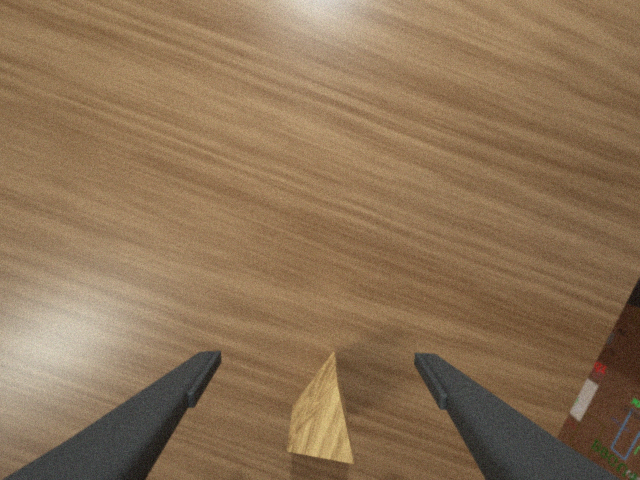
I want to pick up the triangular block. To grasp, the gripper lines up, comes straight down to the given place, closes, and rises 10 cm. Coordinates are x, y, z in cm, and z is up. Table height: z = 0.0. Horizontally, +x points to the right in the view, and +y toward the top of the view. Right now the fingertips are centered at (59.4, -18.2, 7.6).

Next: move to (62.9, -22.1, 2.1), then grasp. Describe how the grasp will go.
A finger catches its edge, and pushes it aside.

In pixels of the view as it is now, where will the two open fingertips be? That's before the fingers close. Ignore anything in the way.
(312, 371) and (441, 372)
